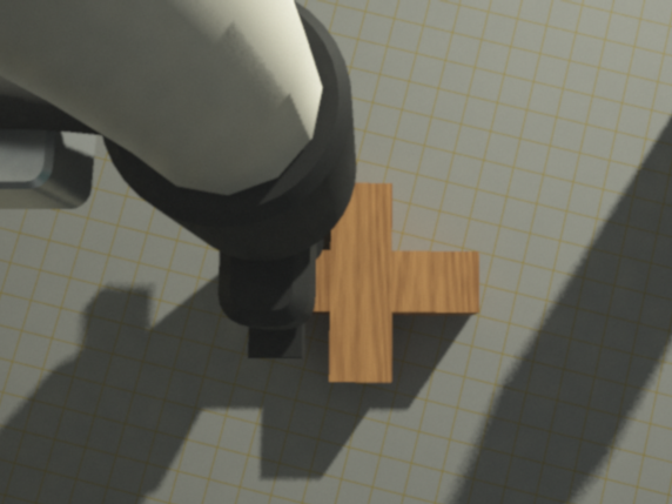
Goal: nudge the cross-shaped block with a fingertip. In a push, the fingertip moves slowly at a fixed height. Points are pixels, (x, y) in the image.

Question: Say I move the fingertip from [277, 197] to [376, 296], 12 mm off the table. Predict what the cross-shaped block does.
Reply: It slides along with almost no turn.
